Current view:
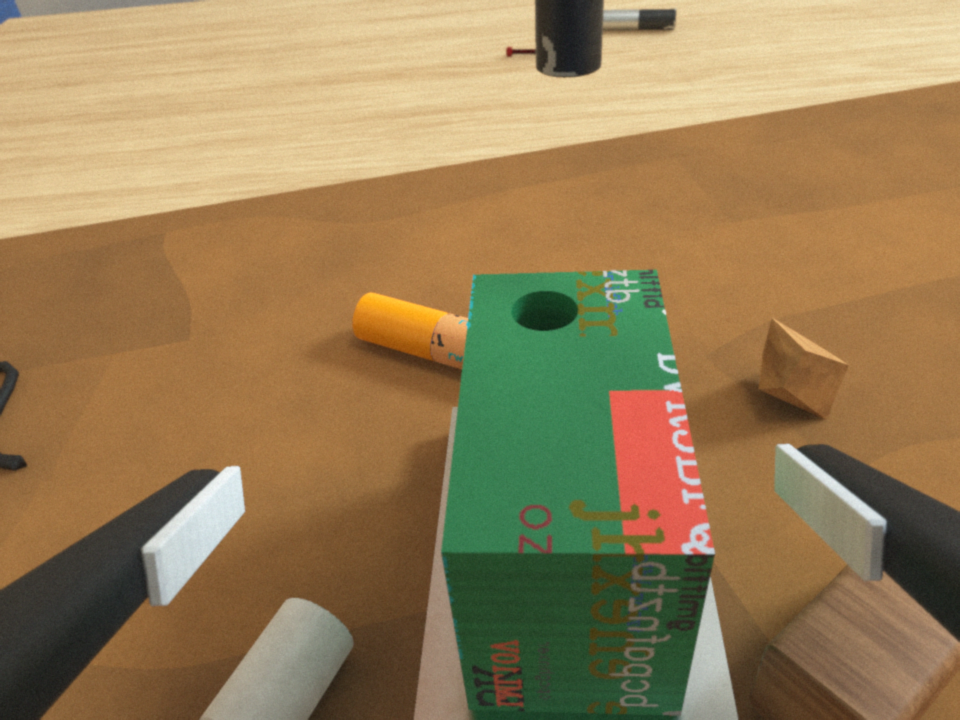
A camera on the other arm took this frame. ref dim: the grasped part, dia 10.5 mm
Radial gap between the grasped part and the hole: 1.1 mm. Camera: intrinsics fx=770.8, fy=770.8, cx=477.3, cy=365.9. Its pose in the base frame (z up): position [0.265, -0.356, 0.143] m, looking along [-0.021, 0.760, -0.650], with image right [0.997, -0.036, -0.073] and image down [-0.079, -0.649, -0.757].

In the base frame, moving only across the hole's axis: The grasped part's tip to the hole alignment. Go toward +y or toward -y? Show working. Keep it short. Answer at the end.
Move to the right ≈ -4.5 mm, along [0.99, -0.11, 0.00]
Move away from the viewer ≈ -7.8 mm, along [0.11, 0.99, 0.00]
y: -4.5 × -0.11 + -7.8 × 0.99 = -7.2 mm
=> -y
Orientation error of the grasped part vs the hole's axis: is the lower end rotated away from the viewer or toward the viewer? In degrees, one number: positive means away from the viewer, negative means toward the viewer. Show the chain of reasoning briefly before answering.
If it were straight, the grasped part would be seen about 70° from end-on
It's seen about 74° from end-on
Its upper end leans 74 - 70 = 4° away from the viewer, so its lower end points toward the viewer
=> -4
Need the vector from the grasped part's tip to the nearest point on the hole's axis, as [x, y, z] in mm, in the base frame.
[-5.3, -7.2, 0.0]
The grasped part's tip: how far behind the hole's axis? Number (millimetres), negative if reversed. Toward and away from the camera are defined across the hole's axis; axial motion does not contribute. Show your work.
Lower end at x=568, y=68, hole at x=544, y=310
Gap along the axis ≈ 42.3 mm
Pushed straight in, it lands at x=567, y=286
Its miss has a component of 23.7 px away from the viewer
Scale that way ≈ 3.05 px/mm
Offset = 23.7 / 3.05 = 7.8 mm
=> 7.8
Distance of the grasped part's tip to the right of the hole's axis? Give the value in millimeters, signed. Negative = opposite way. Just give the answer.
4.5
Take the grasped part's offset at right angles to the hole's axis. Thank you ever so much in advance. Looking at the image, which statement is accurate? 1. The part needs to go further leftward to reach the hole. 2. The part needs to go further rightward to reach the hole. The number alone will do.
1
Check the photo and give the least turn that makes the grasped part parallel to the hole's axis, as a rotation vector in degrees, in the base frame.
[3, -1, 0]
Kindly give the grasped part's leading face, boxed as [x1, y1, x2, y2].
[537, 59, 600, 78]
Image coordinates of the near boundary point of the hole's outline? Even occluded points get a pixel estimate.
x=544, y=331
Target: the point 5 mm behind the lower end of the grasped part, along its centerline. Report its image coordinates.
x=568, y=35
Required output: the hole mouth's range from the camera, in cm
14.7 cm
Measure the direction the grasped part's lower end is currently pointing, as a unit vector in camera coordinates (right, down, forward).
[0.06, 0.79, 0.61]
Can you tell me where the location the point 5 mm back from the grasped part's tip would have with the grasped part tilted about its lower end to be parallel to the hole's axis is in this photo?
x=568, y=36
